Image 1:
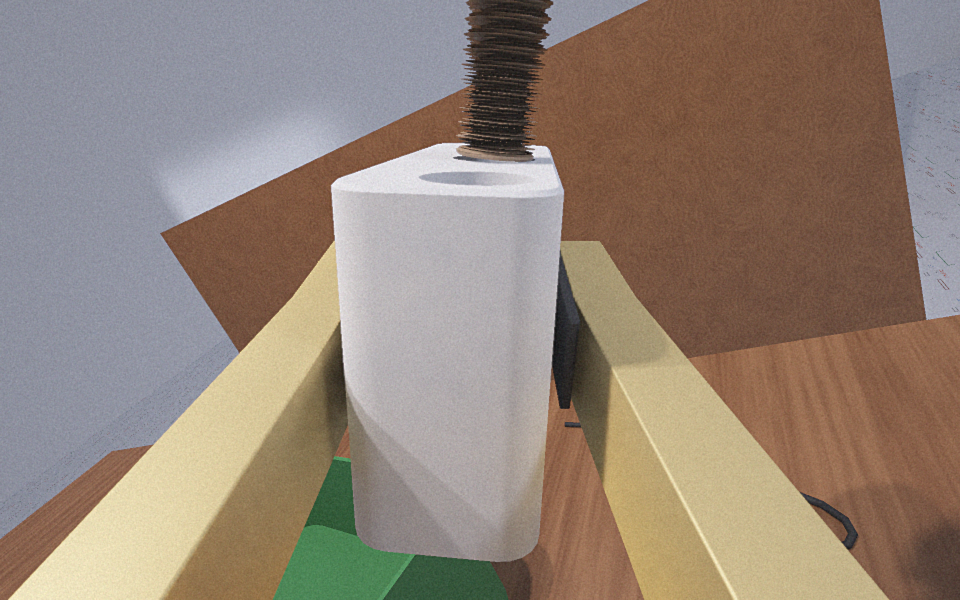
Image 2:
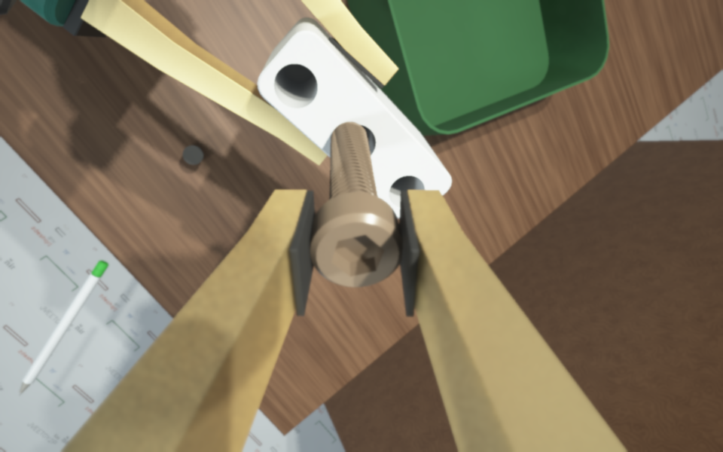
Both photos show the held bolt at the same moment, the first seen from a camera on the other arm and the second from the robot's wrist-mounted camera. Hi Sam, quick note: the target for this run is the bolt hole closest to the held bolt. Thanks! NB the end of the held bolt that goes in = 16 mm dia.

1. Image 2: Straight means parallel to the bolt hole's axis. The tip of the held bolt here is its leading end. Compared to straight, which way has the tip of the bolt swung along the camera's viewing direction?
Toward the camera
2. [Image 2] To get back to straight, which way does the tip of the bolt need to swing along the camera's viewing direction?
Away from the camera
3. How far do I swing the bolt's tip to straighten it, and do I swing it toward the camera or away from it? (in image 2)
2°, away from the camera
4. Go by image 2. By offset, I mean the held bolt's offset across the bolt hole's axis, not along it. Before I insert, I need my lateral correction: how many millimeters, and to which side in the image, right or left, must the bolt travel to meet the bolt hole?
2 mm, right
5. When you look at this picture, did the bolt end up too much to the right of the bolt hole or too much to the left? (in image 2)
left
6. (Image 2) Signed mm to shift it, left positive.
-2 mm
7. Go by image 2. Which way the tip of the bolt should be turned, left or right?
It should be turned to the left.
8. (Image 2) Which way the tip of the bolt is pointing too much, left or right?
It points too much to the right.
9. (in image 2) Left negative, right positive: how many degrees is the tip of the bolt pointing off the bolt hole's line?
4°
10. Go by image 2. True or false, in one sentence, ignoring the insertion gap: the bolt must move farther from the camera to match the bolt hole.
True, it must move farther from the camera.
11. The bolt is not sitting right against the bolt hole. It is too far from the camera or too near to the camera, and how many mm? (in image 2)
Too near to the camera, by 3 mm.
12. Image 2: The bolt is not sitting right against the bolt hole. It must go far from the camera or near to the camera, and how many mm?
Far from the camera, by 3 mm.
